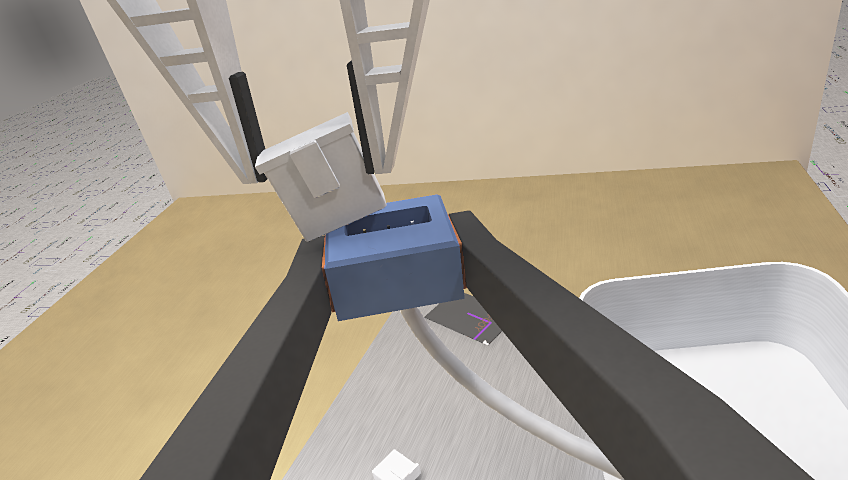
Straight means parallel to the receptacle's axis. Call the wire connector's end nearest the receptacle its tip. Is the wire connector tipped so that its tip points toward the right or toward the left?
Its tip points toward the right.
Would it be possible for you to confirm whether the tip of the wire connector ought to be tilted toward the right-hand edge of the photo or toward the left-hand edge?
It ought to be tilted toward the left-hand edge.
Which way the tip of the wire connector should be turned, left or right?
It should be turned to the left.
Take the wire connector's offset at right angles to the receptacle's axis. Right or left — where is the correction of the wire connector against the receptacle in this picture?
Right
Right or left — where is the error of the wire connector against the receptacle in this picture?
Left
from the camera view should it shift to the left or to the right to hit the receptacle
to the right
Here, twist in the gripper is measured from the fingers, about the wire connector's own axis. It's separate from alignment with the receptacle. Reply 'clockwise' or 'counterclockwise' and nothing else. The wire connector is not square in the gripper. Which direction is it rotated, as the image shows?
counterclockwise
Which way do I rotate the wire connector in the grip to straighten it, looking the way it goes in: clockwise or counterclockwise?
clockwise
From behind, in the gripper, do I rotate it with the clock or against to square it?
with
